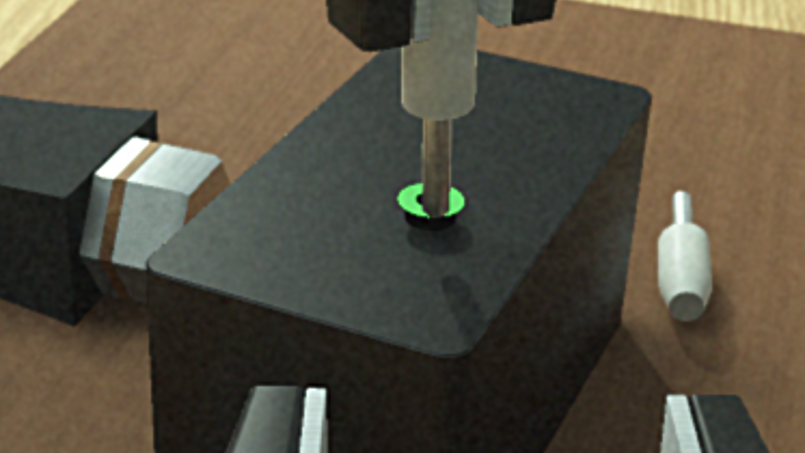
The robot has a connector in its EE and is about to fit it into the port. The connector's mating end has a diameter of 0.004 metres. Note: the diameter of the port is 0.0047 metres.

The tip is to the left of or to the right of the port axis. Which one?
Right
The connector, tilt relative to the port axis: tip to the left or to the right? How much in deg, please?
1.9 deg right
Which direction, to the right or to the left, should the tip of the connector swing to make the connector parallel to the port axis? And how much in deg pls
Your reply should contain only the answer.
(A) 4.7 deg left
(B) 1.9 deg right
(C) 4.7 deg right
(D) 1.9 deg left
D
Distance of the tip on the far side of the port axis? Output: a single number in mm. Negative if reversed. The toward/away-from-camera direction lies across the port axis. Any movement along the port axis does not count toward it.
-6.9
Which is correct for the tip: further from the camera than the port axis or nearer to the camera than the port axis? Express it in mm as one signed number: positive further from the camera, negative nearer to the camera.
-6.9
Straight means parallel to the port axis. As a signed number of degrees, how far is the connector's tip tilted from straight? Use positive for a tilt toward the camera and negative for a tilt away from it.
-4.7°
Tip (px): (435, 211)
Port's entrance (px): (431, 200)
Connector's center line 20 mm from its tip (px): (438, 88)
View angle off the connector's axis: 55.1 deg
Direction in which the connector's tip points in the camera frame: [-0.01, 0.80, 0.60]
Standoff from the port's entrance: 2.1 mm
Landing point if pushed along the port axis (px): (434, 224)
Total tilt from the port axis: 5.1 deg
